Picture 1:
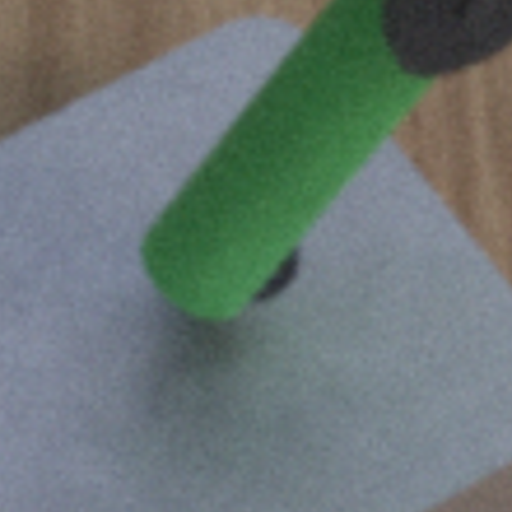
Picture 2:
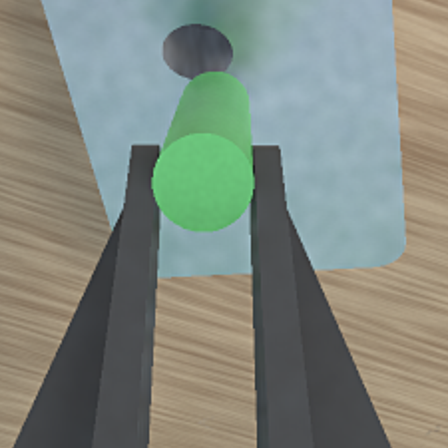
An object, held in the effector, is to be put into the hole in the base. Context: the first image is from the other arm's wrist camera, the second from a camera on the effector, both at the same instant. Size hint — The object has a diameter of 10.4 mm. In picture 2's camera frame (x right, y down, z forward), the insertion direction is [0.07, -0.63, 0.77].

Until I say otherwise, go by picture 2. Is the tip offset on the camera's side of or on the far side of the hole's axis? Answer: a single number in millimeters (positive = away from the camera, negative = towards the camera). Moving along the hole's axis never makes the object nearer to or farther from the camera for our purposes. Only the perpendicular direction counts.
5
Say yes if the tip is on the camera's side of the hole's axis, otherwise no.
no
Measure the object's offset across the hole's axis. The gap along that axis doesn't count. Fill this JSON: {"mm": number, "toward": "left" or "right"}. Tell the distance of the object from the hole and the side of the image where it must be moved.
{"mm": 3, "toward": "left"}
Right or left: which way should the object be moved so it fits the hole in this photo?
left
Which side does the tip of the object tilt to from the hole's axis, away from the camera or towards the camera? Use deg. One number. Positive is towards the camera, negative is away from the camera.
-32
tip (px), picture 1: [194, 269]
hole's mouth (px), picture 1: [239, 253]
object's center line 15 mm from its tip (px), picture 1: [285, 158]
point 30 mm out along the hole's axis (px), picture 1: [242, 54]
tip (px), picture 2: [215, 106]
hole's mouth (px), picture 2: [197, 52]
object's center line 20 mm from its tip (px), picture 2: [211, 130]
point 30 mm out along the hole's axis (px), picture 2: [179, 197]
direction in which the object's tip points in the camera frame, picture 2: [0.04, -0.13, 0.99]
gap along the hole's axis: 6 mm
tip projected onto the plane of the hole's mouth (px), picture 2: [217, 82]
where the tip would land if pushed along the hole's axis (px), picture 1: [194, 303]
